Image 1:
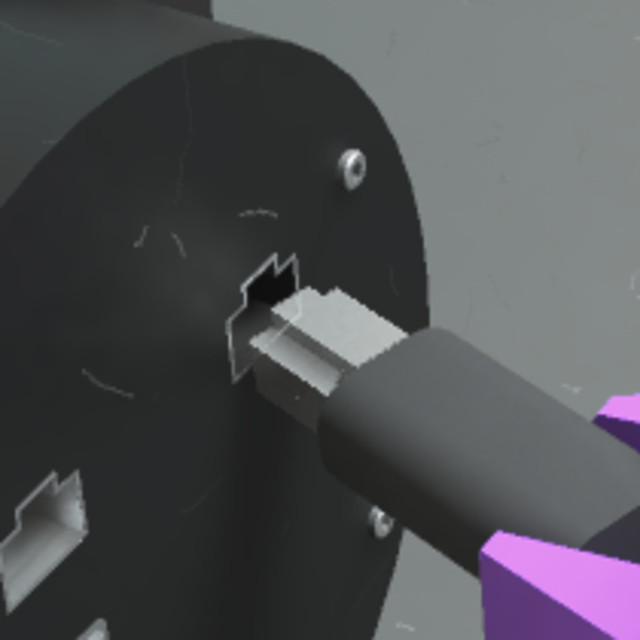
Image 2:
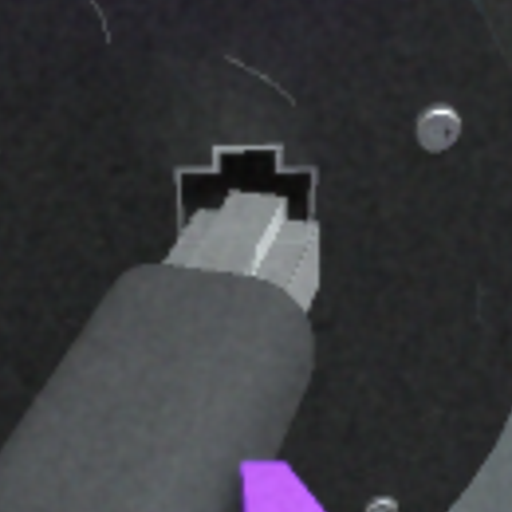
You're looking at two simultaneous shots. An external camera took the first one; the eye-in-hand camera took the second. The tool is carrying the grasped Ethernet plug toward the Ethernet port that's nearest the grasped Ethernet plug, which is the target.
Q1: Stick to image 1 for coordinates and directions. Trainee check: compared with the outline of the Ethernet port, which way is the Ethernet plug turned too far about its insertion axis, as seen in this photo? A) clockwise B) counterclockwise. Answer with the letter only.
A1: B
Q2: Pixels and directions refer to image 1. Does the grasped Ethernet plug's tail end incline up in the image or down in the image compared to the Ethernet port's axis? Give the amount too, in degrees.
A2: Down, 11.8 degrees
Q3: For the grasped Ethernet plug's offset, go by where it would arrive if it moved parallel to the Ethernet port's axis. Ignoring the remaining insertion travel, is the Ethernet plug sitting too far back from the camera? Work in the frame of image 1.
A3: Yes.
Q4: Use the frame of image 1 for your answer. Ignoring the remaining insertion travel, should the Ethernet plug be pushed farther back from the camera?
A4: No.
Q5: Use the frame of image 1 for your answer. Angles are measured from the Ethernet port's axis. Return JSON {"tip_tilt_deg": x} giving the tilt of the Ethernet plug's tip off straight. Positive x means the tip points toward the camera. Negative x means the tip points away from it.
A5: {"tip_tilt_deg": -16.1}
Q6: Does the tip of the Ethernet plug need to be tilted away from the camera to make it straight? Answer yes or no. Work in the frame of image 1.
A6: no
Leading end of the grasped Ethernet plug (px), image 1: (296, 339)
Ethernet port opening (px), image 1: (264, 318)
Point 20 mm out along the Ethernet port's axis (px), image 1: (433, 372)
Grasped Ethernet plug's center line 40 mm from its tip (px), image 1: (553, 513)
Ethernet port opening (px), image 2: (245, 206)
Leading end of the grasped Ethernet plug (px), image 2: (259, 247)
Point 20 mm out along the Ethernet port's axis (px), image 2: (258, 335)
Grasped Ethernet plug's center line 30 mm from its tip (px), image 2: (153, 438)
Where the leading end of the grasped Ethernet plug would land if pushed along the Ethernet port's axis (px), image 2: (257, 230)
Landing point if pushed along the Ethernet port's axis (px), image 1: (273, 331)
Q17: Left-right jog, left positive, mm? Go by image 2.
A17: 0.9 mm
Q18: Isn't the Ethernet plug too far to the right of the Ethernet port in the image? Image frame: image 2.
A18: Yes
